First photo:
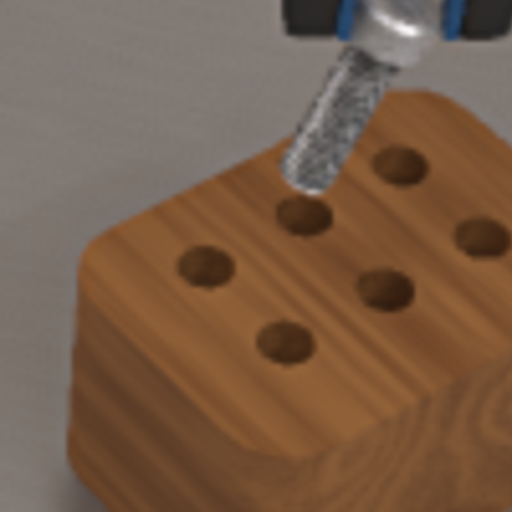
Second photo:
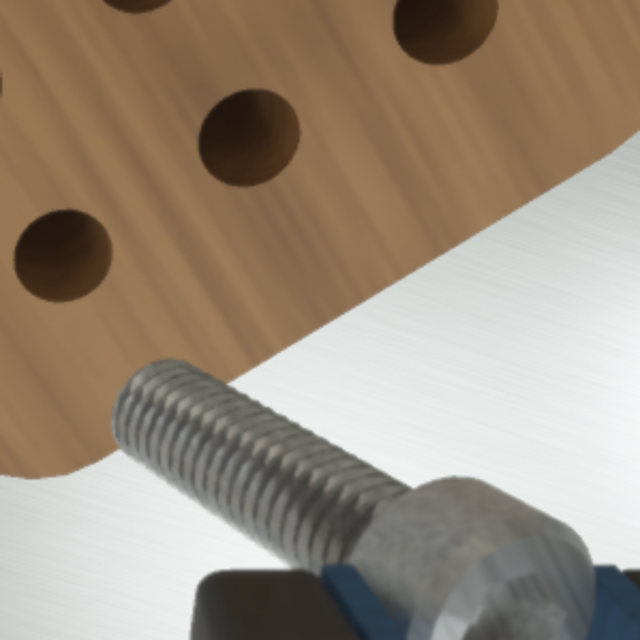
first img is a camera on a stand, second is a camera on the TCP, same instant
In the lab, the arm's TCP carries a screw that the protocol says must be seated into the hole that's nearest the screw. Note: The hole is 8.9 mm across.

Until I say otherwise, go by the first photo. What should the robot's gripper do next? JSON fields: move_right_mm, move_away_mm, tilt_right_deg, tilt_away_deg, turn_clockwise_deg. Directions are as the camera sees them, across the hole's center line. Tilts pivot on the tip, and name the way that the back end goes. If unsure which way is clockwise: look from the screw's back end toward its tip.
{"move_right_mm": 0.5, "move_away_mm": -0.4, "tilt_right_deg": -18, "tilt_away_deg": -6, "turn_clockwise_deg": 0}
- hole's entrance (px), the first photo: (286, 342)
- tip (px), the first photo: (304, 174)
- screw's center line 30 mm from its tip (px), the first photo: (396, 15)
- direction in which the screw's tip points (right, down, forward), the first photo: [-0.30, 0.66, 0.69]
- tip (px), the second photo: (157, 409)
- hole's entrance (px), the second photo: (63, 256)
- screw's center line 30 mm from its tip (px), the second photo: (474, 605)
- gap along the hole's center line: 33.9 mm
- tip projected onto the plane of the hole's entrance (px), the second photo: (58, 251)
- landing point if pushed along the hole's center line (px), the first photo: (283, 340)
